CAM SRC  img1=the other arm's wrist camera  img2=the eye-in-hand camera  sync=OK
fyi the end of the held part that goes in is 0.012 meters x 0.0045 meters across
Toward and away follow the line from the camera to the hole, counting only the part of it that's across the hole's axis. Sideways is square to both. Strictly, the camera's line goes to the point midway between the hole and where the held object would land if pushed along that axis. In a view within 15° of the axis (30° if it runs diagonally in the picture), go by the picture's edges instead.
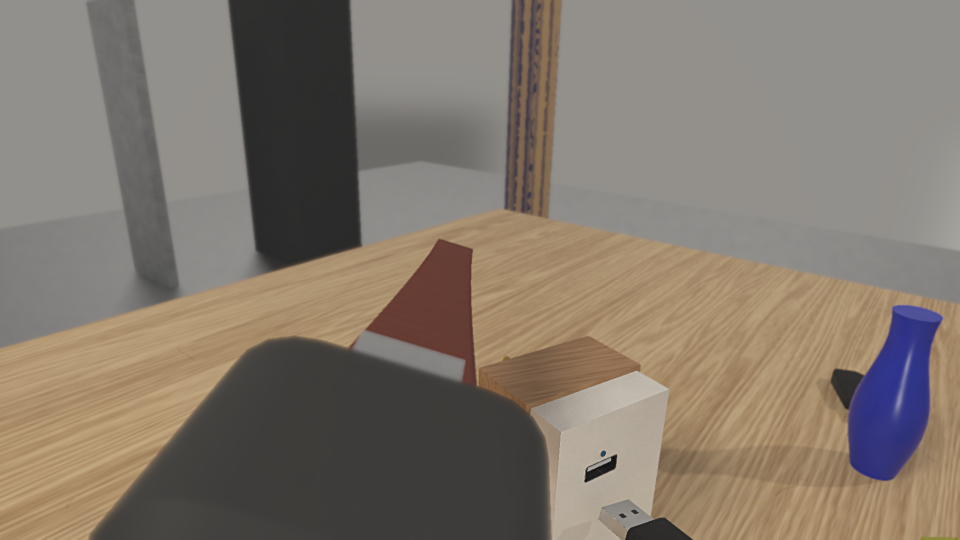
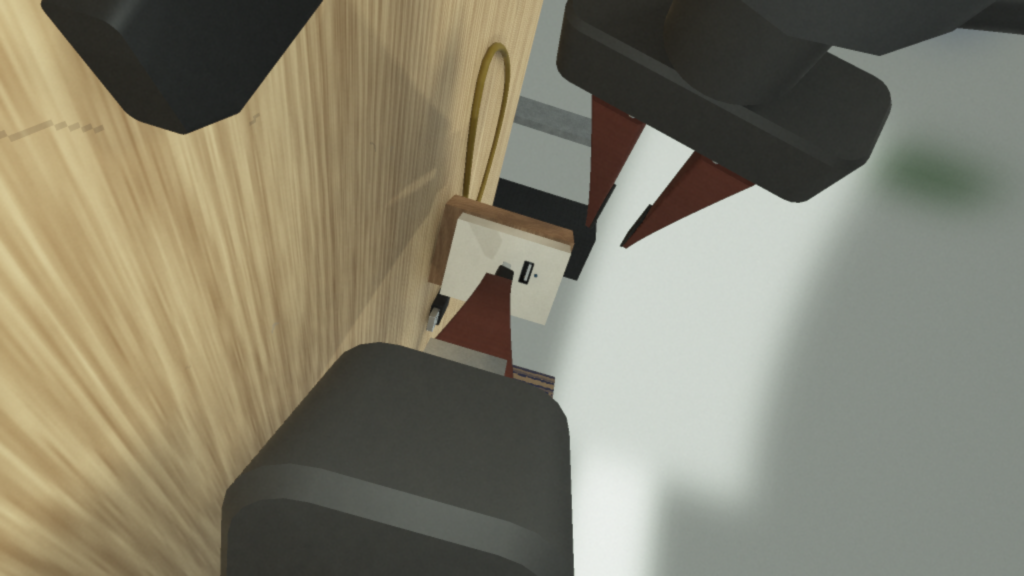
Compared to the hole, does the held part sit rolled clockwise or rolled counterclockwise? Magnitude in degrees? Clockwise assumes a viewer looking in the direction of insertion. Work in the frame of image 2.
clockwise, 10.6°
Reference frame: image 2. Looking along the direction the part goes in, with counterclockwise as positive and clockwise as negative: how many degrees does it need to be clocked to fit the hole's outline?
10.6°
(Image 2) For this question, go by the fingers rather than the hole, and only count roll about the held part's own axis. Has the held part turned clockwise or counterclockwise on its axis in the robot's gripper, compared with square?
clockwise
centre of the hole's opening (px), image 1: (601, 468)
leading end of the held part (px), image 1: (613, 508)
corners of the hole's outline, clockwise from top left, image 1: (586, 468), (617, 454), (615, 468), (584, 482)
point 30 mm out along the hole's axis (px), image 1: (680, 531)
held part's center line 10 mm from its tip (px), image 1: (637, 529)
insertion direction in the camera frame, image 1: [-0.54, -0.29, 0.79]
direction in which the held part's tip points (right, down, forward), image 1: [-0.54, -0.28, 0.79]
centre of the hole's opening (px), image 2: (526, 272)
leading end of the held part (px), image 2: (502, 272)
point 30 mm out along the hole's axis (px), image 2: (522, 295)
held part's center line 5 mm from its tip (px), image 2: (501, 275)
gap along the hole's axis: 5.2 mm
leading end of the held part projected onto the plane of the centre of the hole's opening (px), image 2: (503, 268)
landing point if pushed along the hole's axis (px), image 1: (601, 498)
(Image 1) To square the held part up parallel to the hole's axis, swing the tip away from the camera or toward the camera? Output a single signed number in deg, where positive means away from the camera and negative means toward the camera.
-0.6
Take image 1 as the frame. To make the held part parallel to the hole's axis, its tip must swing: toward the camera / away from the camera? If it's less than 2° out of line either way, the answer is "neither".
neither
